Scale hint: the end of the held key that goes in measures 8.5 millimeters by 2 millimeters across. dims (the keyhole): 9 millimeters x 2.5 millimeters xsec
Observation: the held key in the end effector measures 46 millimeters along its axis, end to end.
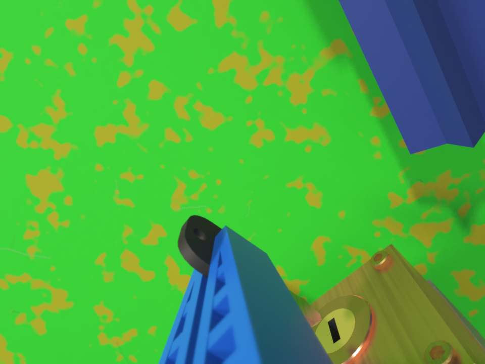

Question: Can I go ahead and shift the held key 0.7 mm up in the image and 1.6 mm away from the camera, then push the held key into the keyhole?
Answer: No. Tilt the held key's back end 8.5 degrees up in the image, pivoting on its tip. Then make that move, and slide it straight in.
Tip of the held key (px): (318, 319)
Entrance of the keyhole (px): (333, 330)
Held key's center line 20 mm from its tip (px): (262, 282)
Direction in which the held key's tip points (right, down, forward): [0.79, 0.57, 0.23]
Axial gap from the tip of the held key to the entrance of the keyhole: 7.0 mm
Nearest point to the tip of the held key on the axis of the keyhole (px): (317, 314)
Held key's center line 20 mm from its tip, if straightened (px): (269, 272)
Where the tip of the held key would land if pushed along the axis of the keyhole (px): (335, 334)
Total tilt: 8.5 degrees
